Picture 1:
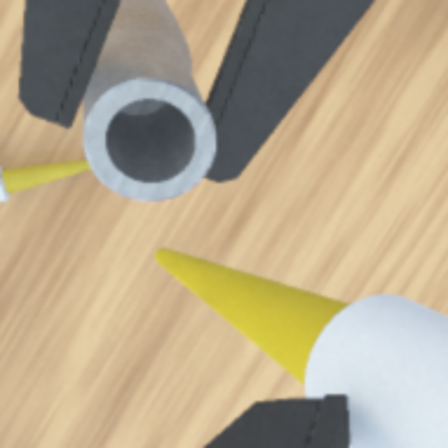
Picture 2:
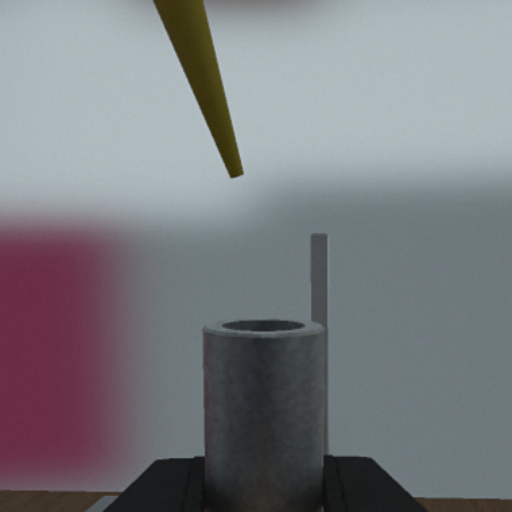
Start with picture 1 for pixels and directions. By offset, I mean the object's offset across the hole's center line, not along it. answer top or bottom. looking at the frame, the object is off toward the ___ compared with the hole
bottom
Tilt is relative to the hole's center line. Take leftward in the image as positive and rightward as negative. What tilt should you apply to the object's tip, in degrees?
-21°
